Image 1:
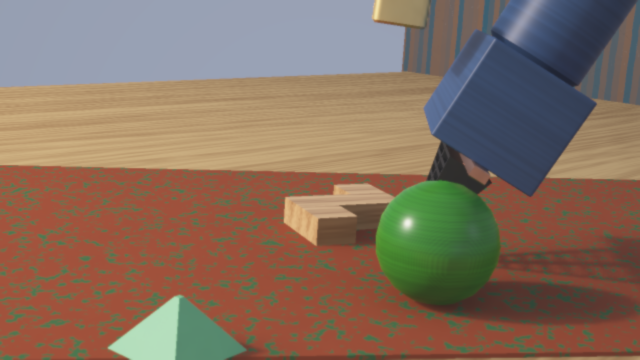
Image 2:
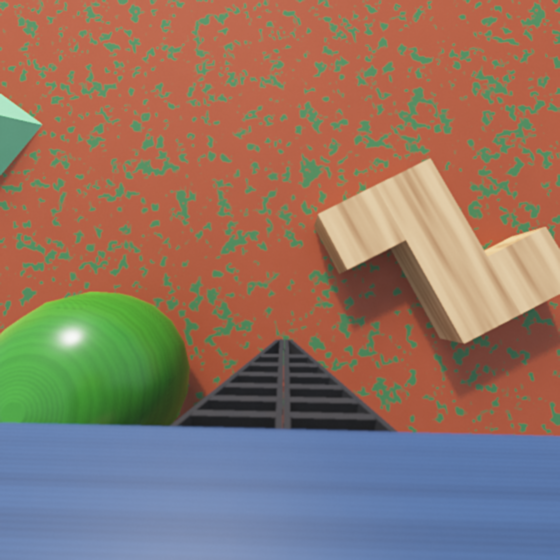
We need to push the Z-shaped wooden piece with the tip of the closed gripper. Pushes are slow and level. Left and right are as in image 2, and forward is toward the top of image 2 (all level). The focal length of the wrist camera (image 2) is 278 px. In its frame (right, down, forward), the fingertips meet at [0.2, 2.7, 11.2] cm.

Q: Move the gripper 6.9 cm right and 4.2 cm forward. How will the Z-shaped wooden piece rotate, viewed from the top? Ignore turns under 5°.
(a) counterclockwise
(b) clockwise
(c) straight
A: c

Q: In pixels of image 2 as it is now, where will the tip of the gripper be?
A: [450, 243]

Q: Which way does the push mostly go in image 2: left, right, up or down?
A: right

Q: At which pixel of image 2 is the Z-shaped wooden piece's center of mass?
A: [435, 251]

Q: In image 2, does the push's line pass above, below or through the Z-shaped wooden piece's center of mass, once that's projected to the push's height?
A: Through it
